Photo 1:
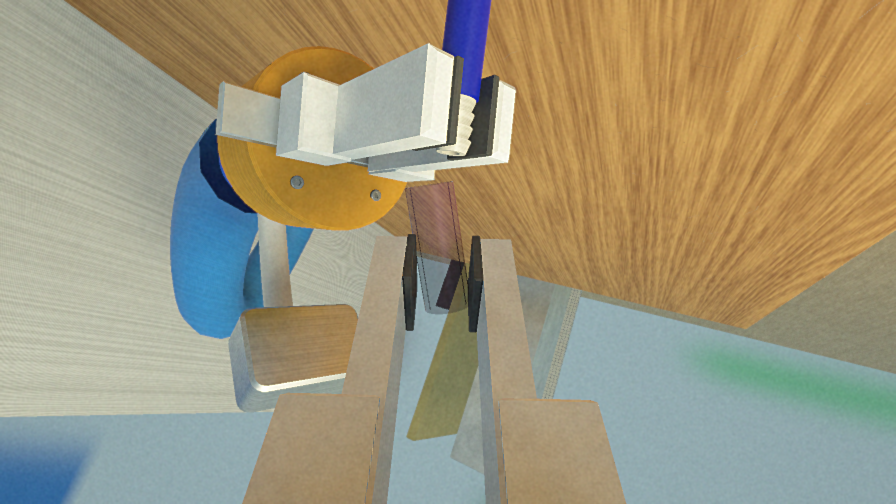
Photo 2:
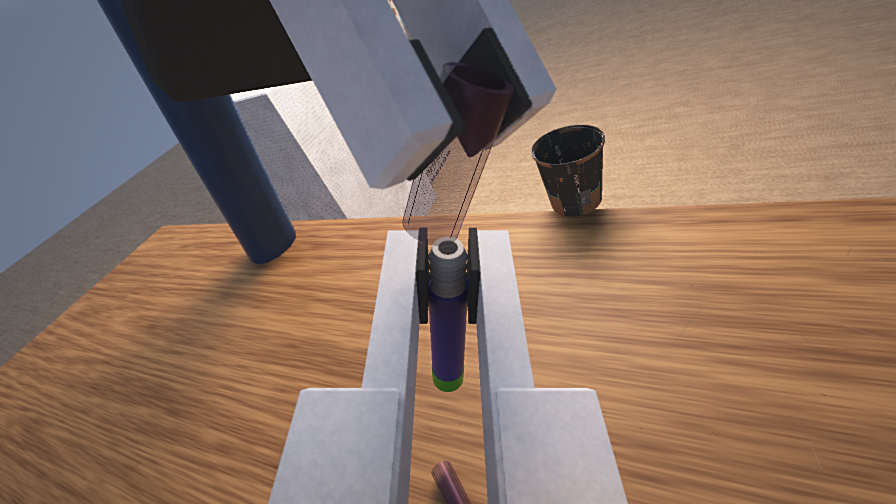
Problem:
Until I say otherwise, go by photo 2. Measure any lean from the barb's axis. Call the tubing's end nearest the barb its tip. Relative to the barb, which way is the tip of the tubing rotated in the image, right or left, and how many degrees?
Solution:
Left, 16 degrees

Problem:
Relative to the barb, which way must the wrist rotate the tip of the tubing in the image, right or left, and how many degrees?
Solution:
Right, 16 degrees

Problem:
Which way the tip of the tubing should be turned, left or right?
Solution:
It should be turned to the right.

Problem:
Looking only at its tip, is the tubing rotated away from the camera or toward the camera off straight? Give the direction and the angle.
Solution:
Toward the camera, 5°

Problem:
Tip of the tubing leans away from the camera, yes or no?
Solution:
No

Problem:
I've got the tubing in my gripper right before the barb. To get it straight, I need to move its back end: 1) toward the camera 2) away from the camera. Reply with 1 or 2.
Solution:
1

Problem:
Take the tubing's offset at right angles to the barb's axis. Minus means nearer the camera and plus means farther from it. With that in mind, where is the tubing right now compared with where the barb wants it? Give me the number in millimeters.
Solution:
-2.6 mm

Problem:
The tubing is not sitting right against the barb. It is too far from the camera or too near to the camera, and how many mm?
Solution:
Too near to the camera, by 2.6 mm.

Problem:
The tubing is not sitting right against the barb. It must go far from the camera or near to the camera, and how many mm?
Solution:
Far from the camera, by 2.6 mm.

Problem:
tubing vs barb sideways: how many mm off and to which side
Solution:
4.3 mm, left
